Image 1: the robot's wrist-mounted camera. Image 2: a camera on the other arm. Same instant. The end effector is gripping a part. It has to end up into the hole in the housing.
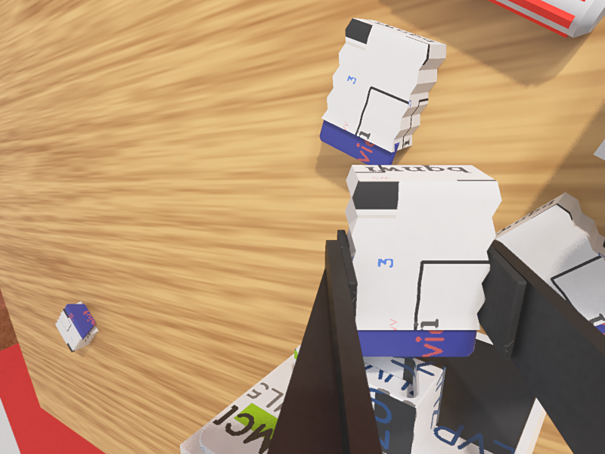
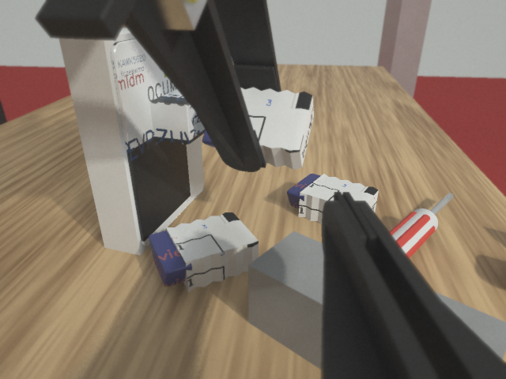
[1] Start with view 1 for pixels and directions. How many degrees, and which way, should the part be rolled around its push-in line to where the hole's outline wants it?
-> 37° clockwise.
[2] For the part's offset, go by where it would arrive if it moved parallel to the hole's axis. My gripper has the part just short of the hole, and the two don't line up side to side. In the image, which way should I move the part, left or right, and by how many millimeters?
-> Left, 10.4 mm
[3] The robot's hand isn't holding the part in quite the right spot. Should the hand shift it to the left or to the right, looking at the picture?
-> It should shift it to the left.
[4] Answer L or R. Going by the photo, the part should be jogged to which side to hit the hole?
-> L
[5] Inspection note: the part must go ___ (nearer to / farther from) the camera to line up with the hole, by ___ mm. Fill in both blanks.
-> Farther from, 4.9 mm
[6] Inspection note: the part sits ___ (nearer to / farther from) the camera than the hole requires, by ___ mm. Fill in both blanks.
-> Nearer to, 4.9 mm
